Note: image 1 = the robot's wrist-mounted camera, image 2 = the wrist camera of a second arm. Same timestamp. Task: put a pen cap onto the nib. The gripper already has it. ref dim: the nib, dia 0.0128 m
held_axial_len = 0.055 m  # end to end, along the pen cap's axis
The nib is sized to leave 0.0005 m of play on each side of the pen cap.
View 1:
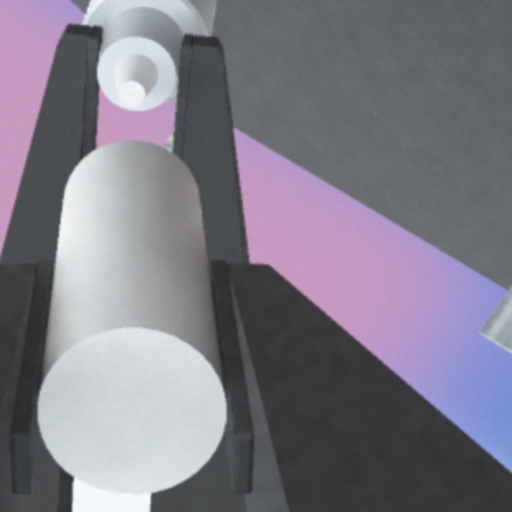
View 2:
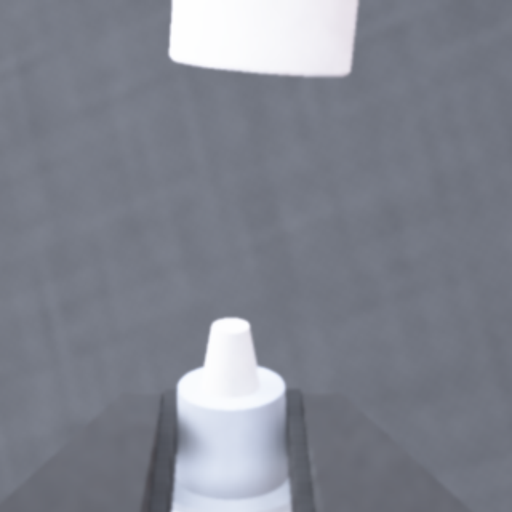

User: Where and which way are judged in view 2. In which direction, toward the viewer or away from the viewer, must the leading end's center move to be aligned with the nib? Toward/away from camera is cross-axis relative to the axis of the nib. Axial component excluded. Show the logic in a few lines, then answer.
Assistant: View 2: leading end at (260, 66), nib at (230, 325)
View 1: leading end at (131, 204), nib at (131, 93)
Let g be the gap along the axis, d the offset away from view 2's camera, and s the offset to the right in view 2
s ≈ 3.1 mm
In view 2 it looks 24.4 mm out along the axis: 0.92 g + 0.38 d = 24.4
In view 1 it looks 13.3 mm out along the axis: 0.41 g - 0.9 d - 0.15 s = 13.3
Solving: g = 27.6 mm, d = -2.7 mm
Answer: away
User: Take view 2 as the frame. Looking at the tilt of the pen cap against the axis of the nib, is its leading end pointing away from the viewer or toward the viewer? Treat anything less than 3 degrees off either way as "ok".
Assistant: toward
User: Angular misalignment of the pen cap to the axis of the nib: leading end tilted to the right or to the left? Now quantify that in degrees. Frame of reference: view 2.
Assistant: left, 5 degrees
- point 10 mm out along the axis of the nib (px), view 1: (123, 123)
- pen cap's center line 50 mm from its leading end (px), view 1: (131, 386)
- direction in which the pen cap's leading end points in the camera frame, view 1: [0.00, -0.42, 0.91]
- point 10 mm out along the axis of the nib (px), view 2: (229, 235)
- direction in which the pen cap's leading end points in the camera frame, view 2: [-0.08, 0.94, 0.32]
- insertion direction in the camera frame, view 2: [0.01, 0.89, 0.46]
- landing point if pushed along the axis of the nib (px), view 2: (260, 335)
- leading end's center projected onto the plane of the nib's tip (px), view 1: (152, 113)
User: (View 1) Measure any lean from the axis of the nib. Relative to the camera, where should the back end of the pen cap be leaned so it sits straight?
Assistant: Away from the camera
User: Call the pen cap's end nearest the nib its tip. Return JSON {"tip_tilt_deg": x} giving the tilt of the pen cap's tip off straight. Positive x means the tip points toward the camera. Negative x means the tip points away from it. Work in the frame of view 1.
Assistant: {"tip_tilt_deg": -9}
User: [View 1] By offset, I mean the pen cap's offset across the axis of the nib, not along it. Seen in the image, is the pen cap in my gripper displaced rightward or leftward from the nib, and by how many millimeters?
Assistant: Rightward, 3.5 mm
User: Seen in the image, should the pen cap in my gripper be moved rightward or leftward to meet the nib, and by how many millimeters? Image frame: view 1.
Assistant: Leftward, 3.5 mm
